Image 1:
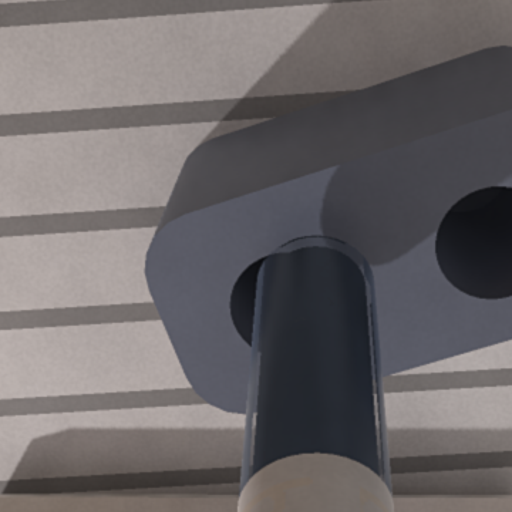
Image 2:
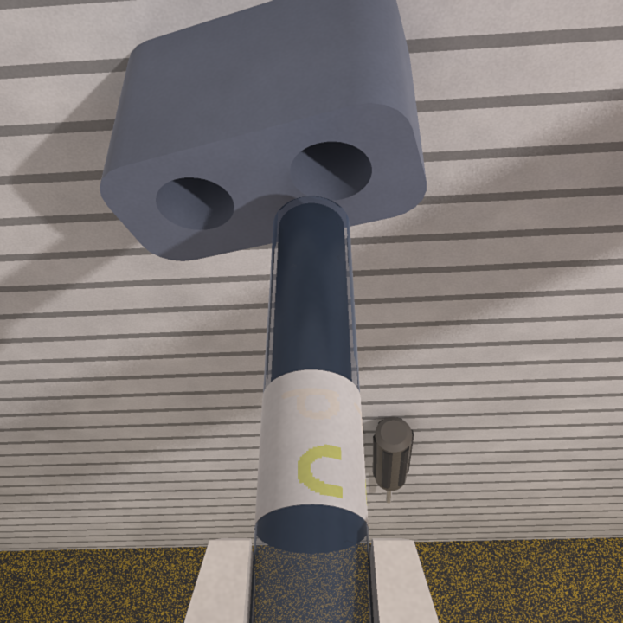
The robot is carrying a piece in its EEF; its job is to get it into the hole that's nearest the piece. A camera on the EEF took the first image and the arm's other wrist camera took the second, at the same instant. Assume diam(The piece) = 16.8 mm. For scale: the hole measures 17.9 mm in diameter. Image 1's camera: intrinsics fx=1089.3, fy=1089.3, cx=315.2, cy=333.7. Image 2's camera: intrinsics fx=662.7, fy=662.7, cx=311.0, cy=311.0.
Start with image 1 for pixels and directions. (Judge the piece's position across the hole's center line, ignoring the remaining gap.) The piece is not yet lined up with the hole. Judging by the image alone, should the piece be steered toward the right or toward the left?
Toward the left
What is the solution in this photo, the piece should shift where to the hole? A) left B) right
A
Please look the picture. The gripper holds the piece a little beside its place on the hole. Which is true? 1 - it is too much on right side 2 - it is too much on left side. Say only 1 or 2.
1
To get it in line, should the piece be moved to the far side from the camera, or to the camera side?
To the far side from the camera, 7.5 mm.
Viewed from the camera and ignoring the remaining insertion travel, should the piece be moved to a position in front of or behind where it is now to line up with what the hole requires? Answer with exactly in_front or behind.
behind
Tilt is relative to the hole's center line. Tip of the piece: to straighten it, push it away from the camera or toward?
Away
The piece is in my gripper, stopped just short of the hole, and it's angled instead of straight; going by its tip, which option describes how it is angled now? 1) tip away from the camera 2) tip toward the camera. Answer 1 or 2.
2
